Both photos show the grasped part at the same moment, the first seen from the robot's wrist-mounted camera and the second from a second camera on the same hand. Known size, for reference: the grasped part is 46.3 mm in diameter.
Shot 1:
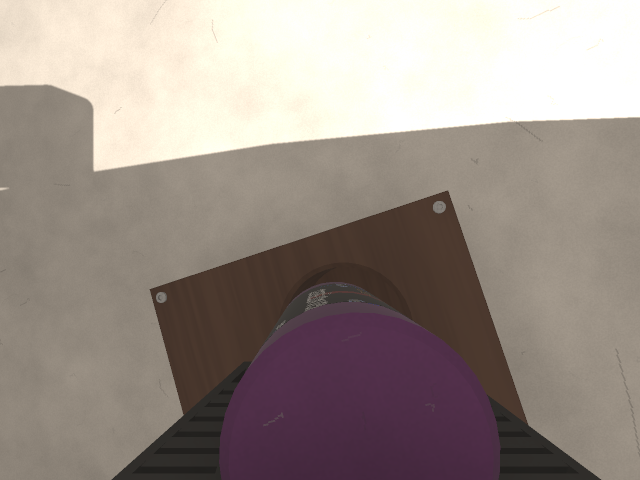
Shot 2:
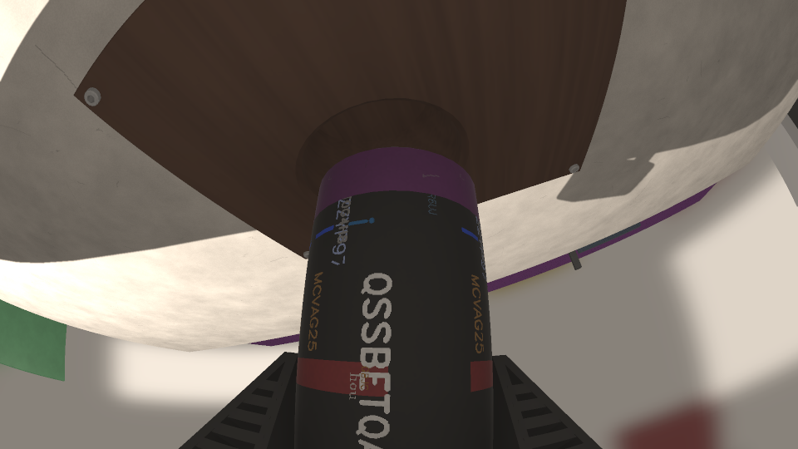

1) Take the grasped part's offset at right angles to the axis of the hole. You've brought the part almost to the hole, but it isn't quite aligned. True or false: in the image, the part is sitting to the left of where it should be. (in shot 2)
False
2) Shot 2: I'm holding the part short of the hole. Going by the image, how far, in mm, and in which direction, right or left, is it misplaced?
2.0 mm, right
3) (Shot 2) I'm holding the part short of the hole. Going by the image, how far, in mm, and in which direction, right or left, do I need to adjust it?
2.0 mm, left
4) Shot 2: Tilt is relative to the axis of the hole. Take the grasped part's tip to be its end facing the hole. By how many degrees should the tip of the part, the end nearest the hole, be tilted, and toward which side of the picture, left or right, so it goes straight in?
12° to the left
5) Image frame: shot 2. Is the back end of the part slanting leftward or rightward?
It slants leftward.
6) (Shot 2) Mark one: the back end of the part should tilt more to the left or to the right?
right
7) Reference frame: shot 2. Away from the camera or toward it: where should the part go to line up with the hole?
Away from it
